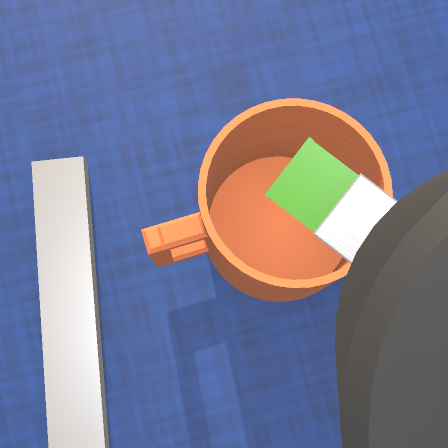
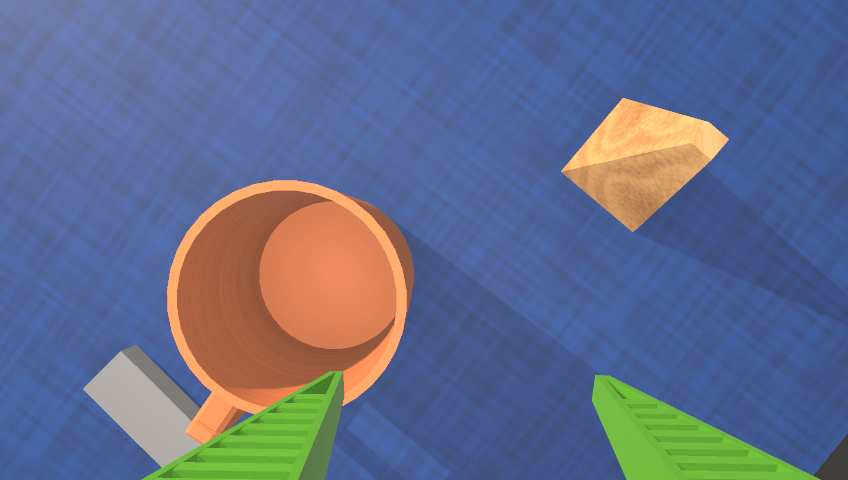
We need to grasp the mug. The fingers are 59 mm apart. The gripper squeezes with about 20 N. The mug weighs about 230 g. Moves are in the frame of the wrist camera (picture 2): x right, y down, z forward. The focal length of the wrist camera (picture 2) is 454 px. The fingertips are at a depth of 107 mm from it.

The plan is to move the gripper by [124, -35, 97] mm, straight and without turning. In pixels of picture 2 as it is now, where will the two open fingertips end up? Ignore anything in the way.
[657, 238] and [788, 239]

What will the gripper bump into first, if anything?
Nothing
